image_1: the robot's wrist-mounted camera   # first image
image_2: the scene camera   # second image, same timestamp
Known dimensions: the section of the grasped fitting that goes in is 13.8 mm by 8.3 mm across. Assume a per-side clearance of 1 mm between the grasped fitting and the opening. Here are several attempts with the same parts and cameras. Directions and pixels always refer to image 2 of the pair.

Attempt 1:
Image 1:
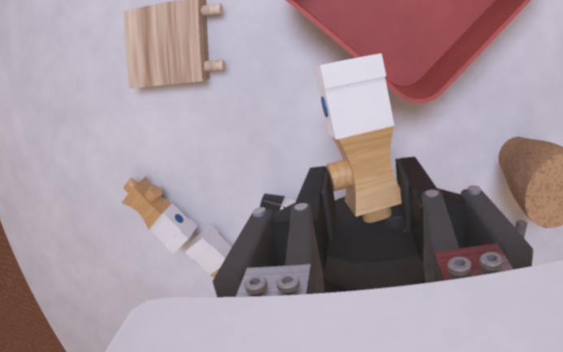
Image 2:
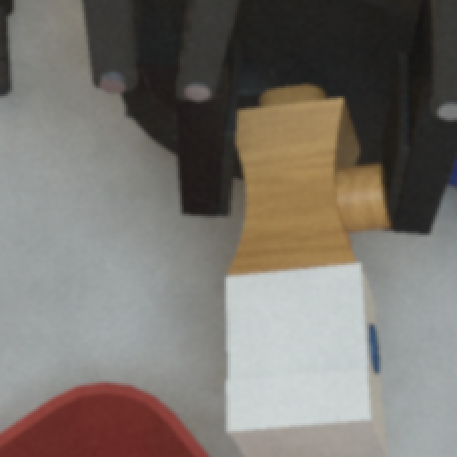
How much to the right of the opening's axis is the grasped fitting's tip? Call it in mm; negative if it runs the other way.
12
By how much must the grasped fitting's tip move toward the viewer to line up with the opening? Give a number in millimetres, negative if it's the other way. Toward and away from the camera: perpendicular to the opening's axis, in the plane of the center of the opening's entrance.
-1
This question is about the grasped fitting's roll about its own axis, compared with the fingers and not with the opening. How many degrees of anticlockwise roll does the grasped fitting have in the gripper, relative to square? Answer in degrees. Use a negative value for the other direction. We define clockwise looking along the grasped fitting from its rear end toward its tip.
13
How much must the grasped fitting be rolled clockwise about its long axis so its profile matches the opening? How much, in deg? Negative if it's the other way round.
14
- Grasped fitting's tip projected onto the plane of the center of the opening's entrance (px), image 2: (292, 78)
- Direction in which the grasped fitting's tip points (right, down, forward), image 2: [-0.01, -0.85, 0.53]

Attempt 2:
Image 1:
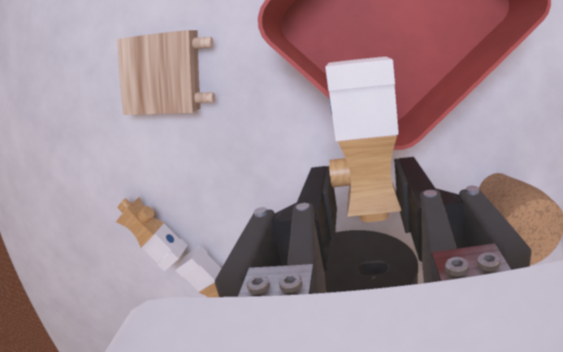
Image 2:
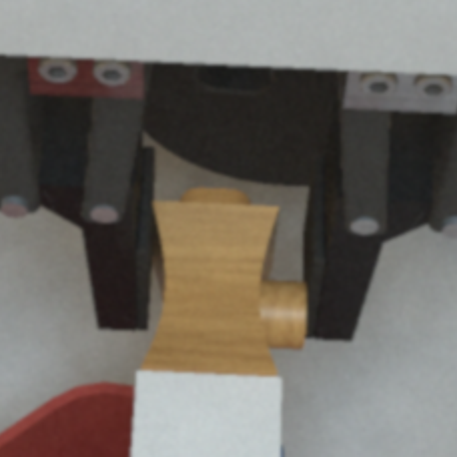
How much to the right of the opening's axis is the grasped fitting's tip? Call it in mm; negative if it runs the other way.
-2
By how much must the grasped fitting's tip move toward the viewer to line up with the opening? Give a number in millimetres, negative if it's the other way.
-1
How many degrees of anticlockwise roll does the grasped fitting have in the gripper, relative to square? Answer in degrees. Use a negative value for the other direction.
0
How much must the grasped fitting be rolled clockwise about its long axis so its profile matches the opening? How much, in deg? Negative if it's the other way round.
0
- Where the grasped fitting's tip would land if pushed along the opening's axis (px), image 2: (225, 74)
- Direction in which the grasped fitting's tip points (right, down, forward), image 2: [0.04, -0.78, 0.62]

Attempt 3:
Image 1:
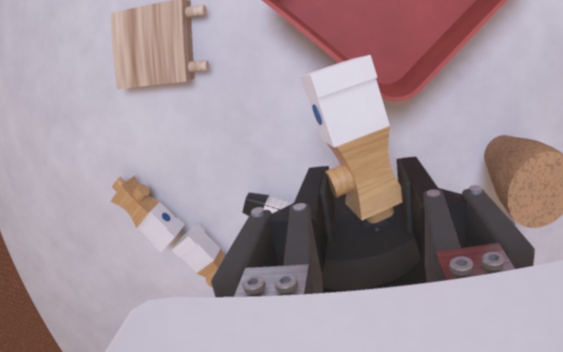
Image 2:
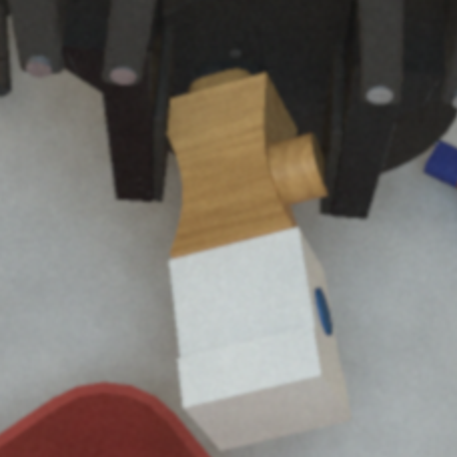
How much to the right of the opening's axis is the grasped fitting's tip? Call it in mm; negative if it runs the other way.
-3
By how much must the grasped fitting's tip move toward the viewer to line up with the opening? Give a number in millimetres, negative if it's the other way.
0
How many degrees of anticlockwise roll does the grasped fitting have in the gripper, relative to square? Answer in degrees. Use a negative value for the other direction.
19
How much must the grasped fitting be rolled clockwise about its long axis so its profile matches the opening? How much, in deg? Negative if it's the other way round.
19
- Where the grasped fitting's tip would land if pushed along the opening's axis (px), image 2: (221, 75)
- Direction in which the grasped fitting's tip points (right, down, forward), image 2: [-0.11, -0.80, 0.59]

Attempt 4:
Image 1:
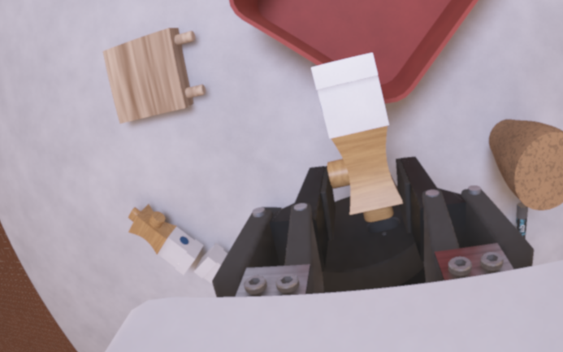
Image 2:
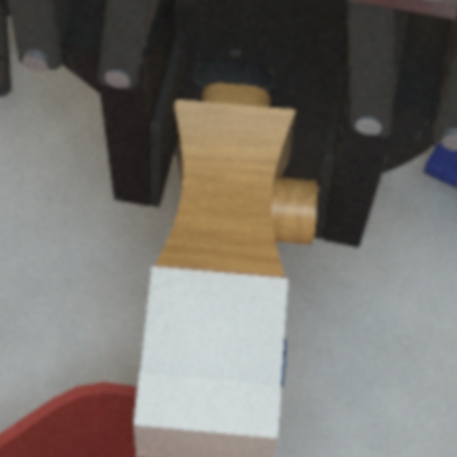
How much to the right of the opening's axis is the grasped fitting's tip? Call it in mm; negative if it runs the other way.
1
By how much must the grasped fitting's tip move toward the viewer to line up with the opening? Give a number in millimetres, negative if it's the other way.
-3
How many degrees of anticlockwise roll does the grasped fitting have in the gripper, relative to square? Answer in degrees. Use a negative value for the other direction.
-1
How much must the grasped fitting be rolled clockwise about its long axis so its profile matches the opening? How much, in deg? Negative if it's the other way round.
0
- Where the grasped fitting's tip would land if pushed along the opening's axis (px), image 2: (238, 68)
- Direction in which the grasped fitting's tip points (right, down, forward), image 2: [0.09, -0.87, 0.48]

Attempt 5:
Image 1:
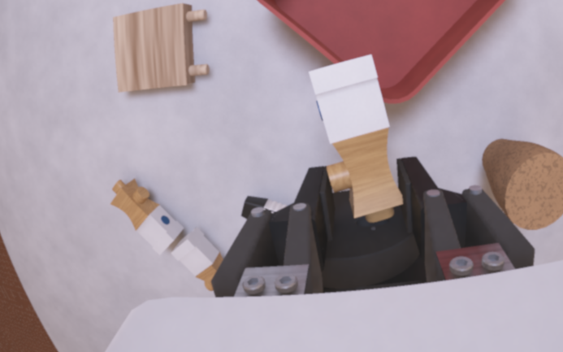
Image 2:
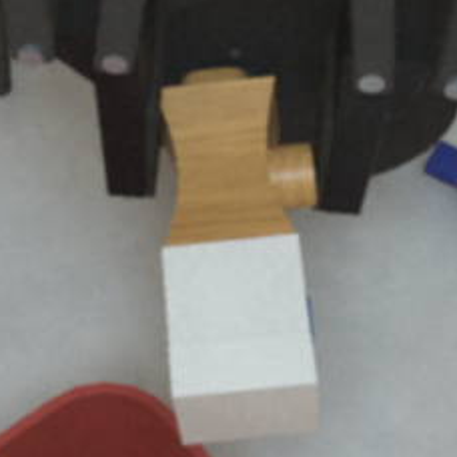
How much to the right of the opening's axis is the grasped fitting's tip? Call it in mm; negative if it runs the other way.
-4
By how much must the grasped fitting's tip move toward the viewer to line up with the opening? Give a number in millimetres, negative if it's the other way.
-2
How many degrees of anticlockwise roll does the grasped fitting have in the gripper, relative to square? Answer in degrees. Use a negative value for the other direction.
6
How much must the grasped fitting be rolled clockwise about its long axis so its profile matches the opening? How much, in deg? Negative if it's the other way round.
6
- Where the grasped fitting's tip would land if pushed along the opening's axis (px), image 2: (215, 70)
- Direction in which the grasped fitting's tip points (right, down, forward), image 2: [-0.07, -0.81, 0.58]
